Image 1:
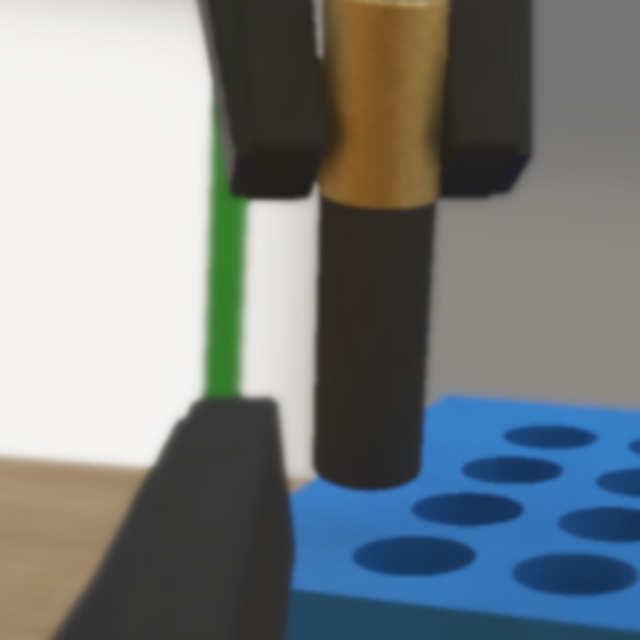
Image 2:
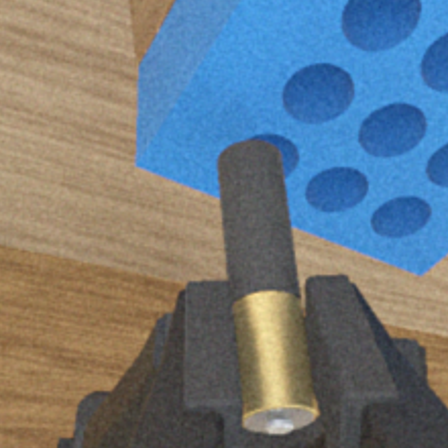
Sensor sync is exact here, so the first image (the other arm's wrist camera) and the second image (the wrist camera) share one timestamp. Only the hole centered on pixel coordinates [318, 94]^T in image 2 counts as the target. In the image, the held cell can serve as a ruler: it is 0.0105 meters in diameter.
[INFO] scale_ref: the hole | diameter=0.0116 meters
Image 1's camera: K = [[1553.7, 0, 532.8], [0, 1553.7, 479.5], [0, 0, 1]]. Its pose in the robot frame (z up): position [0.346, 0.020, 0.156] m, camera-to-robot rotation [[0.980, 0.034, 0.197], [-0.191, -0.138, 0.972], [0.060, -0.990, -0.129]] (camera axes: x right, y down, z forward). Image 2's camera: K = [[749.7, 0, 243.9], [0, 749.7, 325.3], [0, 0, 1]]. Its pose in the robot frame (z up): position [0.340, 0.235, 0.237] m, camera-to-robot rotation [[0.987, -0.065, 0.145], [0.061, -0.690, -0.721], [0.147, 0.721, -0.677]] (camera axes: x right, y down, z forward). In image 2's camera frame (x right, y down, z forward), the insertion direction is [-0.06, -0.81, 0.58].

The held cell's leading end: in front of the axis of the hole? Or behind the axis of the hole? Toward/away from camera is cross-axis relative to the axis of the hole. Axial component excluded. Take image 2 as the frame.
Behind

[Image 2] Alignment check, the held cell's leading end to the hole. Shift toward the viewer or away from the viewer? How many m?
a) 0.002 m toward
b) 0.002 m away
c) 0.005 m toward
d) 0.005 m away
c

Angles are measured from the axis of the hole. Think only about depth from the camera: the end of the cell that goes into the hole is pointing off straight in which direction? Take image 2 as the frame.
Toward the camera

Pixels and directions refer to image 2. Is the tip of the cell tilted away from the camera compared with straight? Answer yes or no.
no
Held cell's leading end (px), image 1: (366, 469)
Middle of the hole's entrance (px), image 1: (467, 508)
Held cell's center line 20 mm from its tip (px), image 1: (374, 267)
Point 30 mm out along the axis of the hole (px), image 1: (469, 211)
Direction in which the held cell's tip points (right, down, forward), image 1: [-0.08, 0.90, 0.43]
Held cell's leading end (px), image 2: (249, 159)
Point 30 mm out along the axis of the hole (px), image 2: (345, 235)
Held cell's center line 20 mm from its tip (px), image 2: (261, 267)
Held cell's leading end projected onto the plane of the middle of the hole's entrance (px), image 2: (246, 131)
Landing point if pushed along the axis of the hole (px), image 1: (367, 536)
